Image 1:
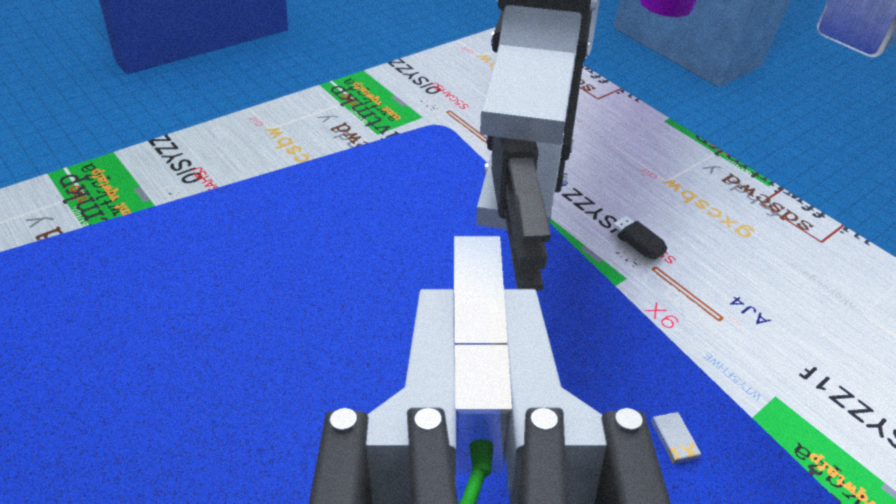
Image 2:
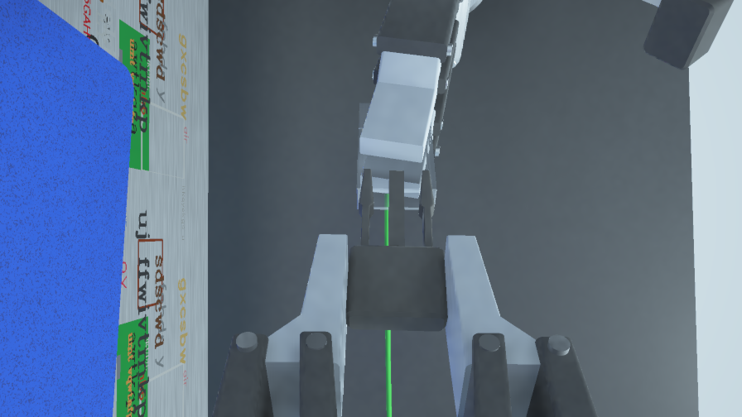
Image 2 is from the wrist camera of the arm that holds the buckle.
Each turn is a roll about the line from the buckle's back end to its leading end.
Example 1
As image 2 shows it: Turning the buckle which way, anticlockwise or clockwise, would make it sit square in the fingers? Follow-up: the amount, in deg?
0 degrees
